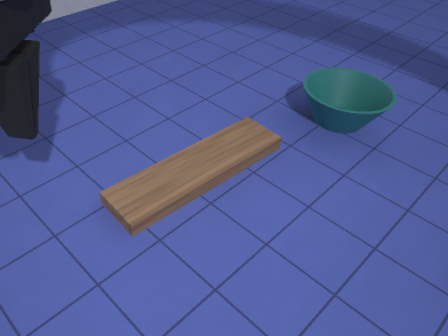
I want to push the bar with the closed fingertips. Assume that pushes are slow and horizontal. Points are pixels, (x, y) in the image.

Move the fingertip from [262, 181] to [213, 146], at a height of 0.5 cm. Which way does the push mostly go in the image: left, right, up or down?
left

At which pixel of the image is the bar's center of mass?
[197, 168]

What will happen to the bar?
It slides, and turns counterclockwise by about 30° (seen from above).
